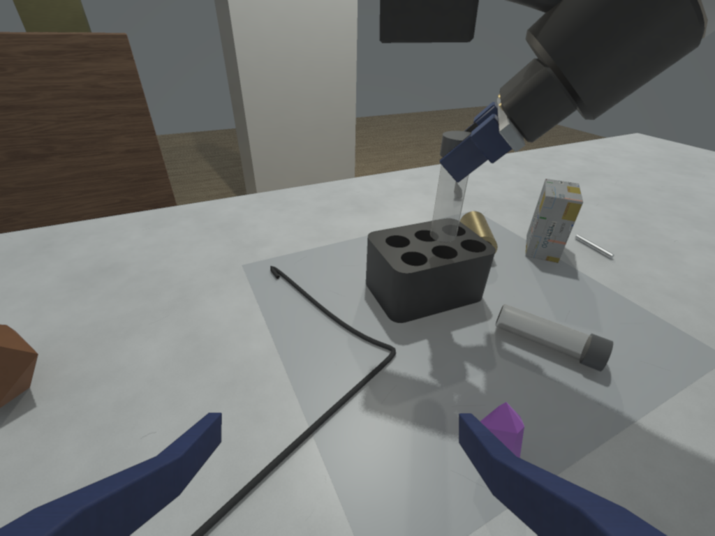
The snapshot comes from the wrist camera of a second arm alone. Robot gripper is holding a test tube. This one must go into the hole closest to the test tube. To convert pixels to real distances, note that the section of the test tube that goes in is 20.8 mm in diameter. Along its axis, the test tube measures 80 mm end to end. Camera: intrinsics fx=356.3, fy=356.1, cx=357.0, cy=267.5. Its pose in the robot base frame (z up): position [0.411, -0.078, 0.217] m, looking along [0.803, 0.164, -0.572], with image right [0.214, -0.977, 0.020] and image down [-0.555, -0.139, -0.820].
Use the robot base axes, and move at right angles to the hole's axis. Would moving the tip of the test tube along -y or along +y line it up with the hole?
-y

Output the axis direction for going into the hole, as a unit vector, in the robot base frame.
[0.00, 0.00, -1.00]

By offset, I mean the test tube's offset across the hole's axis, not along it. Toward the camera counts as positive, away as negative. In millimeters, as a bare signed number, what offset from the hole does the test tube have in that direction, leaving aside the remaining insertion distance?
8.2

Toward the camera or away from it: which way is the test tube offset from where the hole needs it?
Toward

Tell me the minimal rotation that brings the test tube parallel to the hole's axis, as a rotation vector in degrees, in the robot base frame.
[0, 0, 0]
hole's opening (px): (444, 251)
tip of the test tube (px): (442, 236)
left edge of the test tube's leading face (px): (431, 234)
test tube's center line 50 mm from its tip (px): (453, 177)
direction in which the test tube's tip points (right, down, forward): [-0.02, 0.82, 0.57]
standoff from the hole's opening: 19.0 mm
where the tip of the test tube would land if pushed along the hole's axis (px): (439, 256)
